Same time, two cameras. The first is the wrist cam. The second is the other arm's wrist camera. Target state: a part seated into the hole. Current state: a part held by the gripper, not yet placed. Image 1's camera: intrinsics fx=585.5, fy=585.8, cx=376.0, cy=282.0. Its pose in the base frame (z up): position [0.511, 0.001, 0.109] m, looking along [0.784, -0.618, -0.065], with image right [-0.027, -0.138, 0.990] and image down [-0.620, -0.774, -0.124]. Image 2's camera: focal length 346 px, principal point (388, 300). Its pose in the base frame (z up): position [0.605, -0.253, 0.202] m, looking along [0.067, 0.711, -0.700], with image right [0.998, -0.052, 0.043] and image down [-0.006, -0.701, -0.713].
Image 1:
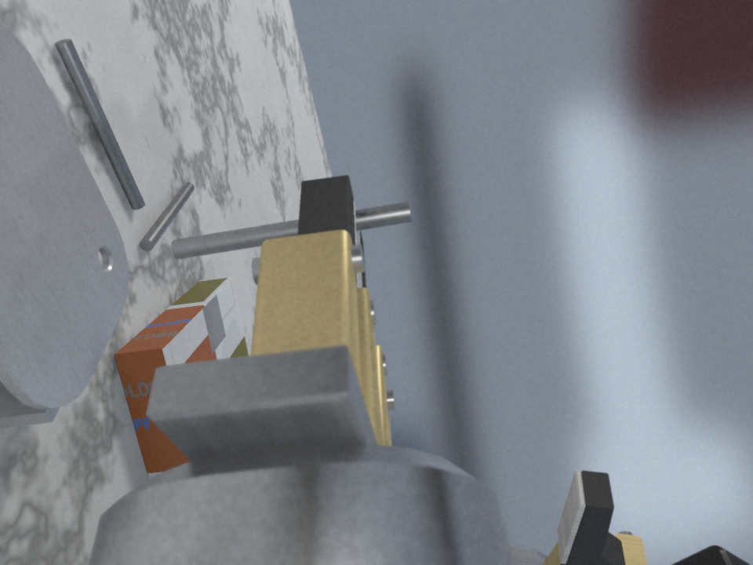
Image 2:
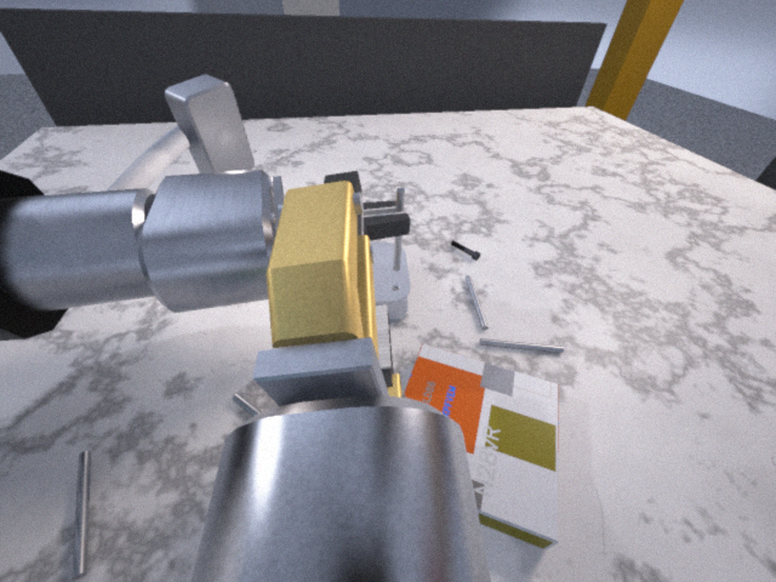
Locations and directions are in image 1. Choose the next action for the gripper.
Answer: It's lined up and straight, so push it straight in.
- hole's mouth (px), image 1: (105, 258)
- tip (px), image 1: (175, 249)
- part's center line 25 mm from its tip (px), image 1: (277, 233)
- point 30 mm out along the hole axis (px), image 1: (227, 242)
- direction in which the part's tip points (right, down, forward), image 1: [-0.98, 0.15, 0.10]
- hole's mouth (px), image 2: (395, 288)
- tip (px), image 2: (396, 269)
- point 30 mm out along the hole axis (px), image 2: (397, 253)
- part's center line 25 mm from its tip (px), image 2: (398, 237)
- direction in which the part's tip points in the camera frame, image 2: [-0.03, 0.74, 0.67]
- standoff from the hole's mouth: 17.3 mm
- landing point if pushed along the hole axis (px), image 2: (395, 288)
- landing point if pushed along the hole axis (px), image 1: (105, 258)
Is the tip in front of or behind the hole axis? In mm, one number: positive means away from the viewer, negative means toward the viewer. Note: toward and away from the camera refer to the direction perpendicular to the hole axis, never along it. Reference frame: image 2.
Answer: 0.0
